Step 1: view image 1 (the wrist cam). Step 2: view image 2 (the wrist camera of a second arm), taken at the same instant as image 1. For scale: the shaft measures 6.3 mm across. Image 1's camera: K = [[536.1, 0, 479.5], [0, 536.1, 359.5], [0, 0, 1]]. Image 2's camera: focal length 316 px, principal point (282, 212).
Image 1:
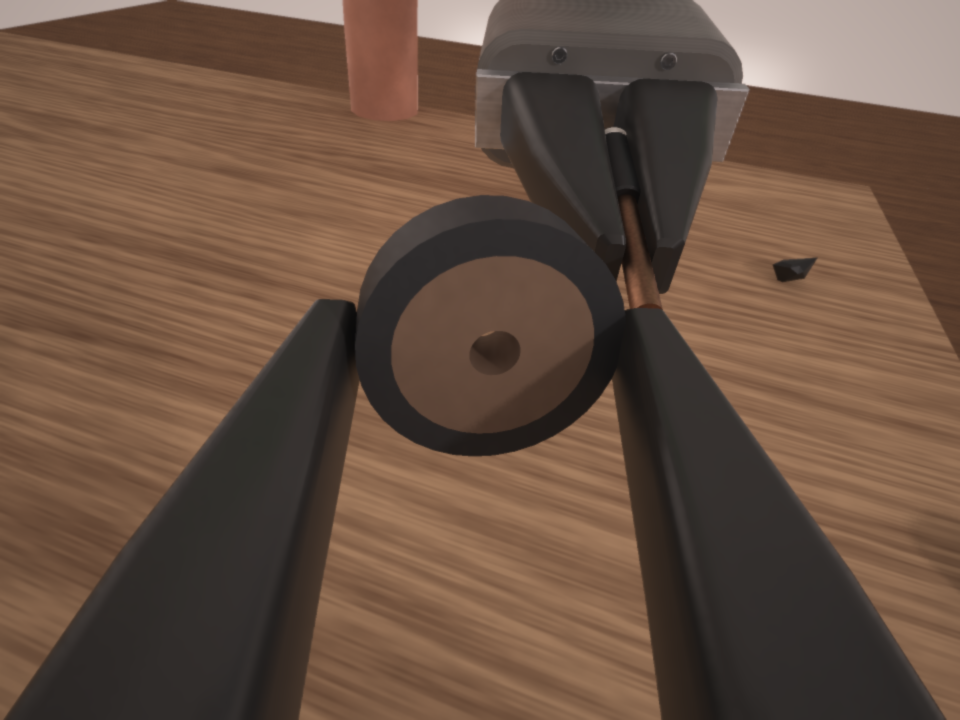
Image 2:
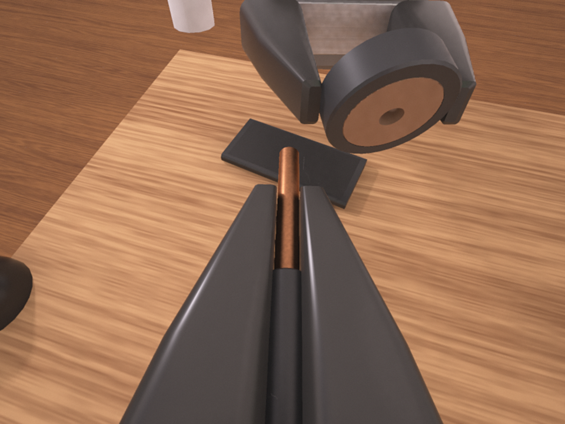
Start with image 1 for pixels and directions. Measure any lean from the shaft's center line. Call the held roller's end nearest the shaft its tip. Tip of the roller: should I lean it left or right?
Right.
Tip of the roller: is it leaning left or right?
Left.
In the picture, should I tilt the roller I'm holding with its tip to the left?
No
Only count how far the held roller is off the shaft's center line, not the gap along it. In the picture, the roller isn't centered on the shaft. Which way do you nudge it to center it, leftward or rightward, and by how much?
Rightward, 31 mm
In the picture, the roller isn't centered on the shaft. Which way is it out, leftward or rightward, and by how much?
Leftward, 31 mm
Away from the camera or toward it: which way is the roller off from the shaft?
toward
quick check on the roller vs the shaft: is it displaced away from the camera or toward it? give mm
toward the camera, 13 mm
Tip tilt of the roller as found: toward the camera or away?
As found, the tip is tilted 12° away from the camera.
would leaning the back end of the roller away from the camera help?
yes
